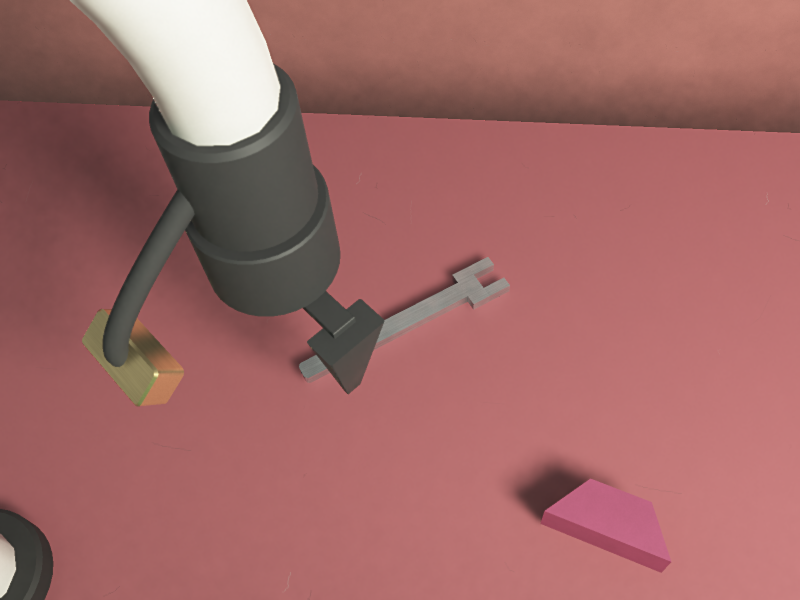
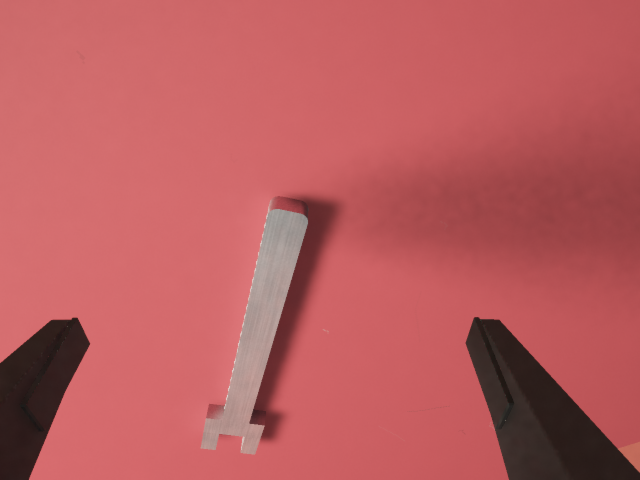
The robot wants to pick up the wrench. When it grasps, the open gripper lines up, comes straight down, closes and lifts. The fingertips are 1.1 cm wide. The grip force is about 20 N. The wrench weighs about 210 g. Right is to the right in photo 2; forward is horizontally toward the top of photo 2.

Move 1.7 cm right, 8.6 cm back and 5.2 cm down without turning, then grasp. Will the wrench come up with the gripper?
Yes.
